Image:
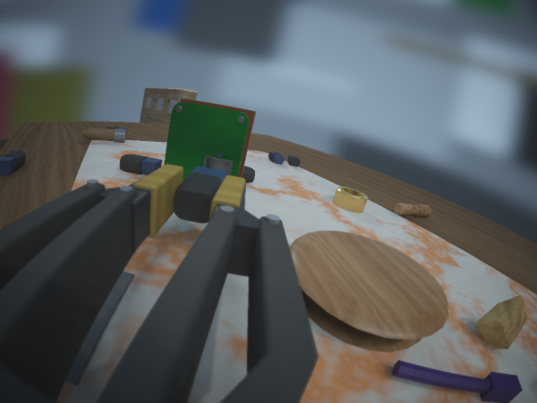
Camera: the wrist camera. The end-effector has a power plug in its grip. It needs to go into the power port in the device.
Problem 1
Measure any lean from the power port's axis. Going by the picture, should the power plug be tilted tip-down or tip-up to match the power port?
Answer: tip-down
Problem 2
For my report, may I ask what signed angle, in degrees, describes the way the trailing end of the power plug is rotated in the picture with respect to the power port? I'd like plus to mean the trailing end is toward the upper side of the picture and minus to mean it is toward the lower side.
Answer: -3°
